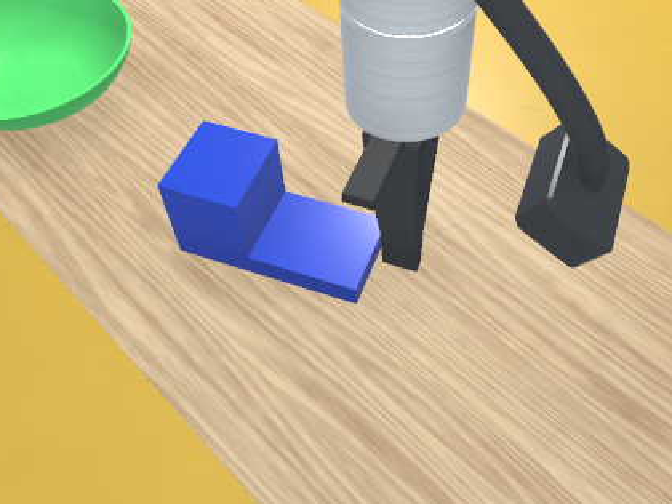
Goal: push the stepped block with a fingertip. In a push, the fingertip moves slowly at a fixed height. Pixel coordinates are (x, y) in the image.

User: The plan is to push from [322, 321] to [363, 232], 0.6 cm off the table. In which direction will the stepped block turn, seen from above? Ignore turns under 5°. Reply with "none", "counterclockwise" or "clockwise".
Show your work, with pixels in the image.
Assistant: In the image, it goes mostly up.
The center of mass is at [251, 209]. Projected to the push's height, it's at [255, 227].
The push's line passes right of the center of mass.
Pushing up, right of the center of mass, turns it counterclockwise.
Answer: counterclockwise
